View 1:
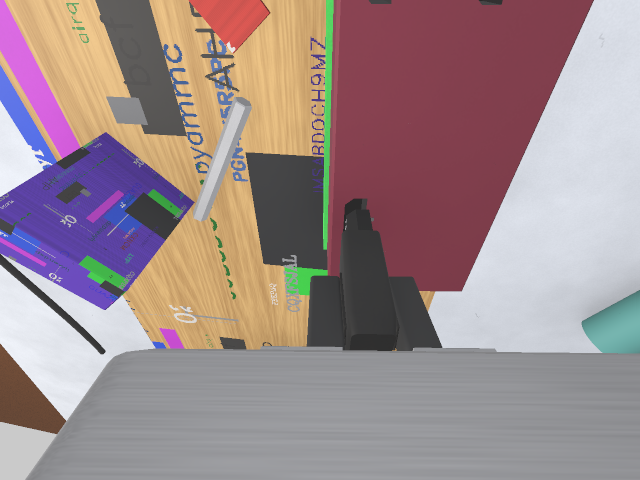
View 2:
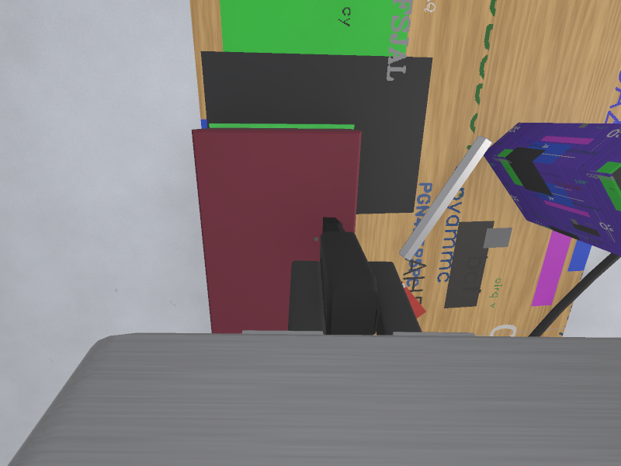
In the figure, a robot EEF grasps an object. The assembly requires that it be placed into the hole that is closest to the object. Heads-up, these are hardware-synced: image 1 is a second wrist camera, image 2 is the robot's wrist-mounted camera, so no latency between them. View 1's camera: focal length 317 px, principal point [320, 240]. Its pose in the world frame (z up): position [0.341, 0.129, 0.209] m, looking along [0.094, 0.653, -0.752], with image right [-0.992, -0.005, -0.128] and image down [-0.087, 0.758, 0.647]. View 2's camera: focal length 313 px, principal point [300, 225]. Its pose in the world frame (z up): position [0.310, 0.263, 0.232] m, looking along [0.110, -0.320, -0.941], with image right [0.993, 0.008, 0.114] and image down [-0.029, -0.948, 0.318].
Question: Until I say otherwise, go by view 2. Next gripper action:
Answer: It's lined up and straight, so guide it straight in.
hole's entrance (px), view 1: [354, 219]
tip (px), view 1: [355, 229]
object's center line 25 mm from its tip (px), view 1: [360, 274]
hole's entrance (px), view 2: [332, 239]
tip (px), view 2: [333, 245]
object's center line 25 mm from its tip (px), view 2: [340, 270]
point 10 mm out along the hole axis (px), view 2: [334, 247]
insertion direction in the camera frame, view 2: [0.01, -0.32, 0.95]
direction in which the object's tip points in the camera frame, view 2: [0.00, -0.32, 0.95]
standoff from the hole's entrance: 7.2 mm
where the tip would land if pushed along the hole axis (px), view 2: [332, 239]
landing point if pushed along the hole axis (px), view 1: [354, 219]
